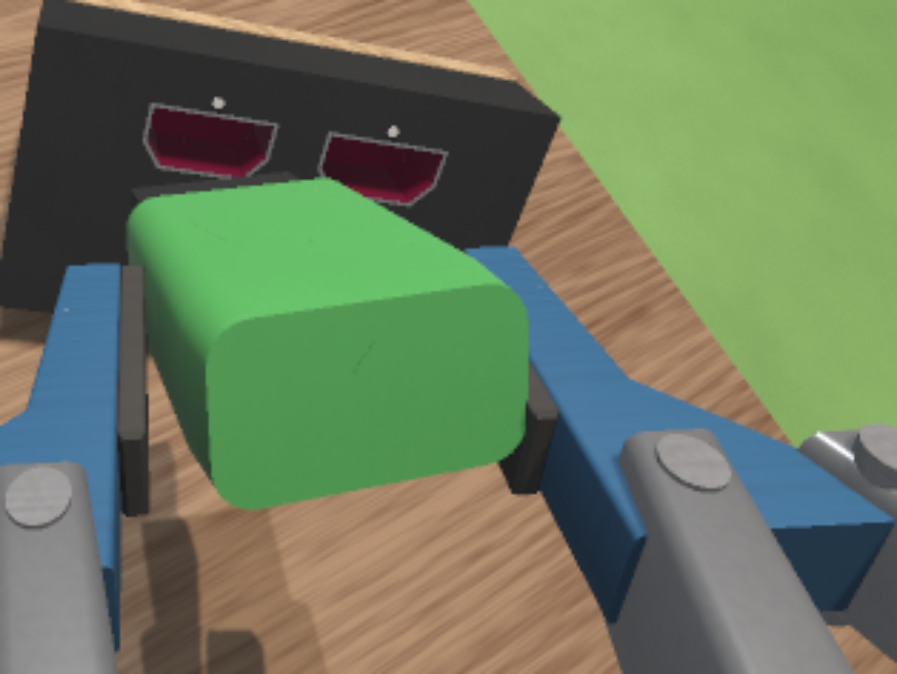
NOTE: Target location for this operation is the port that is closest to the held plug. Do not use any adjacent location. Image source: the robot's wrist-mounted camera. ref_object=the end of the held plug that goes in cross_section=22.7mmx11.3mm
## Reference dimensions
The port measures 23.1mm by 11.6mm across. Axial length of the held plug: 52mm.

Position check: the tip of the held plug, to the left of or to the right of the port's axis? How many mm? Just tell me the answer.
2.1 mm left
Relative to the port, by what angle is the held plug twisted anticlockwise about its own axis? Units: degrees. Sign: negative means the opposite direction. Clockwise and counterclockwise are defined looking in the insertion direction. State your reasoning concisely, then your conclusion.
Across its tip, its midline runs from x=133, y=227 to x=288, y=209
Matched to the port, that would run from x=134, y=209 to x=287, y=227
So it's rolled about 13° anticlockwise
Final answer: +13
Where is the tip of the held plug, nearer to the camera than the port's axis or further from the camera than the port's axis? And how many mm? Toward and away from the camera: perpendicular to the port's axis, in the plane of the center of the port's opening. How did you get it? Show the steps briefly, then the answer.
Tip at x=212, y=218, port at x=207, y=144
Gap along the axis ≈ 37.2 mm
Pushed straight in, it lands at x=188, y=112
Its miss has a component of 35.5 px nearer to the camera
Scale that way ≈ 4.86 px/mm
Offset = 35.5 / 4.86 = 7.3 mm
Final answer: 7.3 mm nearer
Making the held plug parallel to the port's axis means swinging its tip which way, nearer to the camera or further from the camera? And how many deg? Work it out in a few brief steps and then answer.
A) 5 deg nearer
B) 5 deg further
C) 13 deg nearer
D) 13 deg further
Tip at x=212, y=218
50 mm back along its center line: x=365, y=384
If it were straight, that would be at x=284, y=529
The difference has a component of 99.8 px nearer to the camera
At about 8.91 px/mm, that's 99.8 / 8.91 = 11.2 mm
Its rear end leans asin(11.2 / 50) = 13° that way, so its tip points further from the camera
Final answer: C
